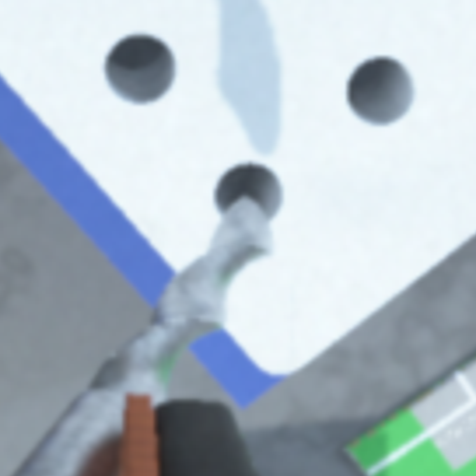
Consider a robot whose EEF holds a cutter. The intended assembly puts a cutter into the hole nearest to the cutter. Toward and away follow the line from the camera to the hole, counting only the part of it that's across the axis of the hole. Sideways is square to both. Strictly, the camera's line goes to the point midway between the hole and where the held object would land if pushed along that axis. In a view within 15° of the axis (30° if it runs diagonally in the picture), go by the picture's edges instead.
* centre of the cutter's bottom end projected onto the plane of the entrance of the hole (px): (248, 206)
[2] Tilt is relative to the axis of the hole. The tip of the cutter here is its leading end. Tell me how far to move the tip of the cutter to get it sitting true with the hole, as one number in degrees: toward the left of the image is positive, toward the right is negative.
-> 24°
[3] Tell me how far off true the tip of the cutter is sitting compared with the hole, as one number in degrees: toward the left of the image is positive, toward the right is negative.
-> -24°
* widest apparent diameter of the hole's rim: 71 px
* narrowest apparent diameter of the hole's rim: 67 px
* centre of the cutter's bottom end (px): (256, 225)
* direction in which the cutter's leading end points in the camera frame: [0.42, -0.45, 0.78]
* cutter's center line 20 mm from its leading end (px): (194, 308)
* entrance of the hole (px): (248, 196)
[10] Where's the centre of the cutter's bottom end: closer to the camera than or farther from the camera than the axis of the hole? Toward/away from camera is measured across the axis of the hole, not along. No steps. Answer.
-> farther
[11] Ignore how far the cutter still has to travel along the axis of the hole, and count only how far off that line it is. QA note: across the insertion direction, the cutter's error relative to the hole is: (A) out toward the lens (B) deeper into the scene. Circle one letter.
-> B
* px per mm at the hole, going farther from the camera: 8.9
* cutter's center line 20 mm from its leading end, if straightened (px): (283, 293)
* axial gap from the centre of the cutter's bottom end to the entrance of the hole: 6.9 mm
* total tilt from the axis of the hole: 24°
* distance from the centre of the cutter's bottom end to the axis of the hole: 1.1 mm
